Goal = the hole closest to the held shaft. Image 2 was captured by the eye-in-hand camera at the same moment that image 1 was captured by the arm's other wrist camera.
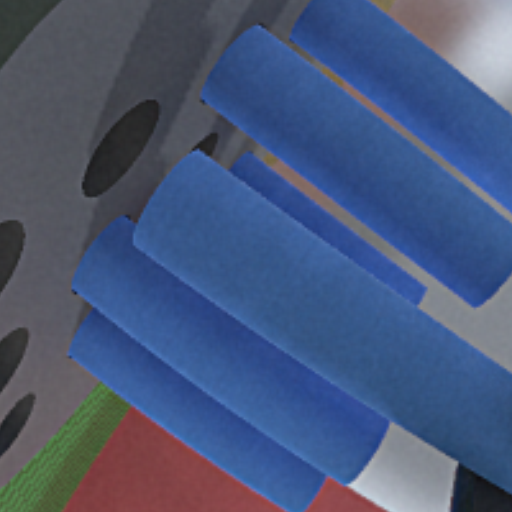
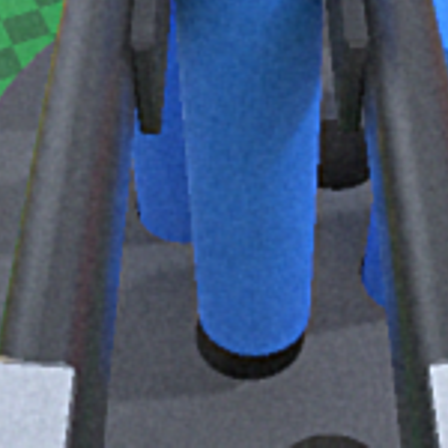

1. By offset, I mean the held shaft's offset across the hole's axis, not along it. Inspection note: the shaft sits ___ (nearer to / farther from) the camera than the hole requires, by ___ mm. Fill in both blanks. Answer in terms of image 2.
Nearer to, 1.6 mm
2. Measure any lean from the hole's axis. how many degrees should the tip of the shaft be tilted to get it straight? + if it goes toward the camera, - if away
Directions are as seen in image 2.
-2.6°
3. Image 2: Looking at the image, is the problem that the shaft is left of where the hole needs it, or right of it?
It's right of it.
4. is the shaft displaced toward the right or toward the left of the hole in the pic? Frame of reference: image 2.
toward the right
